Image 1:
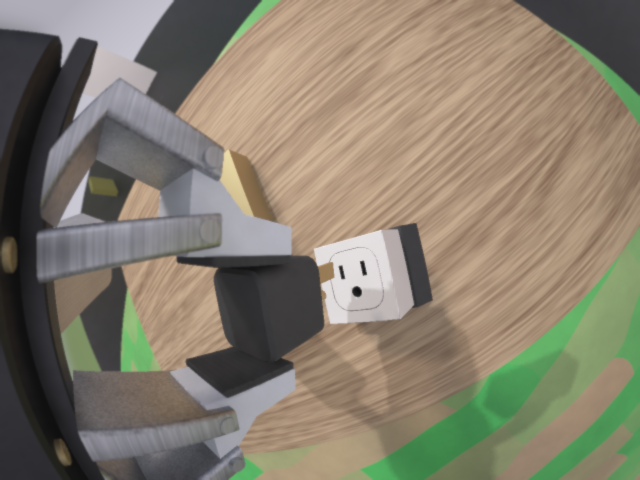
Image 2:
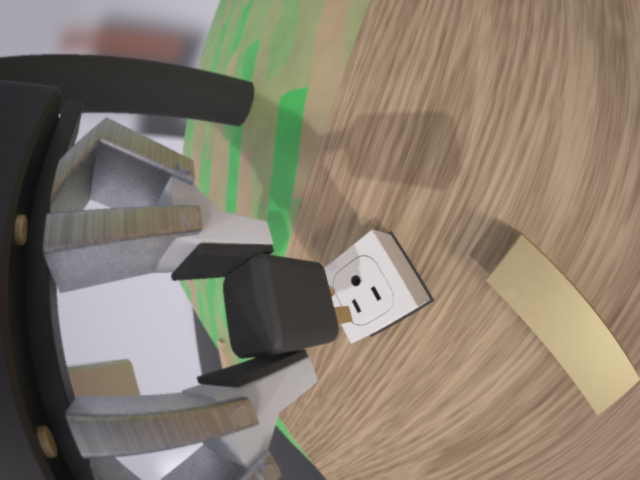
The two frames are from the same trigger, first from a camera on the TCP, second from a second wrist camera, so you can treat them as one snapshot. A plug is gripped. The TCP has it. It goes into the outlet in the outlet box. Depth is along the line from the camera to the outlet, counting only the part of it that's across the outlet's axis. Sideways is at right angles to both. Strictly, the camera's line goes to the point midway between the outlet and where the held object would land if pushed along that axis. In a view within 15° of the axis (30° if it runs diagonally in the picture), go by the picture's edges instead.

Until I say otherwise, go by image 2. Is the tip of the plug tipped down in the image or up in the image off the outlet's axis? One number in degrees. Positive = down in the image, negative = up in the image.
5
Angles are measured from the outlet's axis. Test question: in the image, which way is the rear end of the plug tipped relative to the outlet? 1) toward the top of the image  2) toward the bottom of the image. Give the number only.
1
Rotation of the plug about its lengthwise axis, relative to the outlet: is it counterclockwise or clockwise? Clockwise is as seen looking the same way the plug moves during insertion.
Clockwise
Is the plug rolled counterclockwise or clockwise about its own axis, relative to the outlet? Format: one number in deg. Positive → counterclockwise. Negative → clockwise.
-12
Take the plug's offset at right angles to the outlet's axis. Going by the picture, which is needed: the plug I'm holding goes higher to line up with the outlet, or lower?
higher
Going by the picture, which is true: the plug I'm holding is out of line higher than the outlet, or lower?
lower
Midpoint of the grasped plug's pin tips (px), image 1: [320, 281]
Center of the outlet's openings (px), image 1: [354, 280]
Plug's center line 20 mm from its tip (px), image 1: [287, 295]
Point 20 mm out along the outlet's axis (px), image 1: [332, 288]
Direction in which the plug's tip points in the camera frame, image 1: [0.58, -0.13, 0.80]
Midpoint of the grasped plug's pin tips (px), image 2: [334, 305]
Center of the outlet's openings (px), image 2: [361, 290]
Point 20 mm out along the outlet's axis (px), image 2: [338, 294]
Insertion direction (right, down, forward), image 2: [0.62, 0.09, 0.78]
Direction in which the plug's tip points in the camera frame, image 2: [0.65, 0.16, 0.75]
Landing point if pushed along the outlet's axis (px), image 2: [365, 298]
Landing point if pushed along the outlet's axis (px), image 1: [352, 271]
